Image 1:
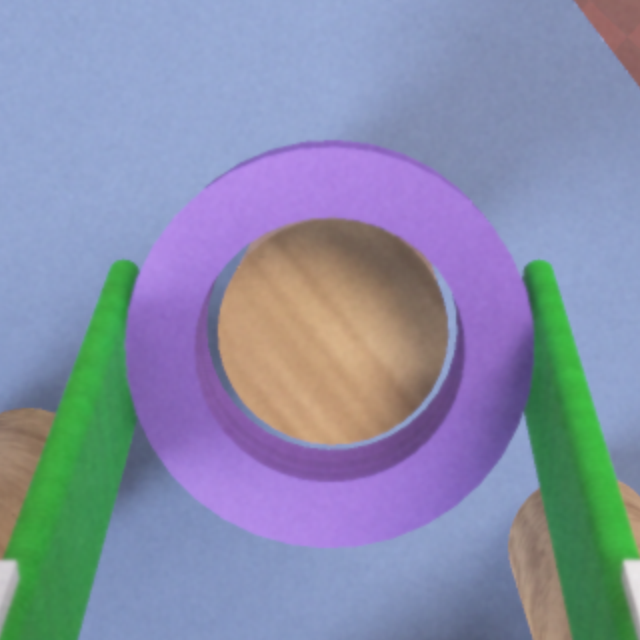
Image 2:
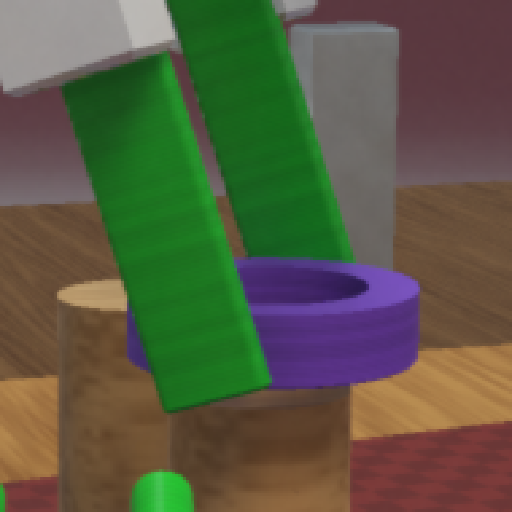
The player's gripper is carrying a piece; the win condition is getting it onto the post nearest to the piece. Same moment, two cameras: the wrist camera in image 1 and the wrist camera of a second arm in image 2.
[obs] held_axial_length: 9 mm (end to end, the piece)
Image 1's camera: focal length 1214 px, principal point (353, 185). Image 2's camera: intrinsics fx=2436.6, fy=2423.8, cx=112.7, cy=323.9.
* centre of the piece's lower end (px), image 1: (331, 328)
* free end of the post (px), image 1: (333, 332)
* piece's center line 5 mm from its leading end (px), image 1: (330, 340)
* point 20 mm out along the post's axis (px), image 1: (329, 385)
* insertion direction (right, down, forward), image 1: [0.00, -0.11, 0.99]
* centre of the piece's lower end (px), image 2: (271, 355)
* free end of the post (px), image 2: (260, 386)
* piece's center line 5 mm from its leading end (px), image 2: (272, 318)
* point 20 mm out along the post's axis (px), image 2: (261, 237)
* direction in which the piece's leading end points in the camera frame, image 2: [0.00, 0.98, 0.21]
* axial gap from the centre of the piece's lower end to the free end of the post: 4.4 mm
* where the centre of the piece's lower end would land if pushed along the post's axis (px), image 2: (271, 387)
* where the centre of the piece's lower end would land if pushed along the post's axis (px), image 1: (332, 318)

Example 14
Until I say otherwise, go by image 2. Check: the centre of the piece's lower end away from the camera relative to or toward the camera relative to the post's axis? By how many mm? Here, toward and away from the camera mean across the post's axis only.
toward, 0.4 mm

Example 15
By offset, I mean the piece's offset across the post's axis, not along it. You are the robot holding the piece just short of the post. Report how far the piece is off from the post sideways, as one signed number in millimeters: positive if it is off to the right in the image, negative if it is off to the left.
+1.4 mm

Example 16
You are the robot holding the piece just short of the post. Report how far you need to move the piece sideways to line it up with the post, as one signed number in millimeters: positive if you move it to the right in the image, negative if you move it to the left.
-1.4 mm
